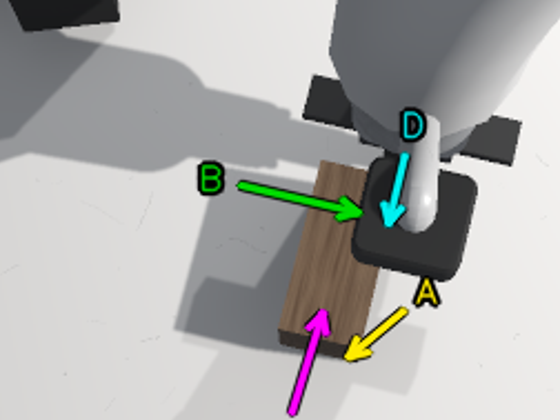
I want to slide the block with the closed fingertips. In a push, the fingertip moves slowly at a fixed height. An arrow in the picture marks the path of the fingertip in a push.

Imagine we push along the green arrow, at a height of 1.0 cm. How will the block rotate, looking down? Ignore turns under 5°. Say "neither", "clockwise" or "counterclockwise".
clockwise

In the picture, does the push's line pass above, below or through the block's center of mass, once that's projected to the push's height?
Above it

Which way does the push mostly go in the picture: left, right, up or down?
right

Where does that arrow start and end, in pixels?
From [241, 185] to [358, 212]
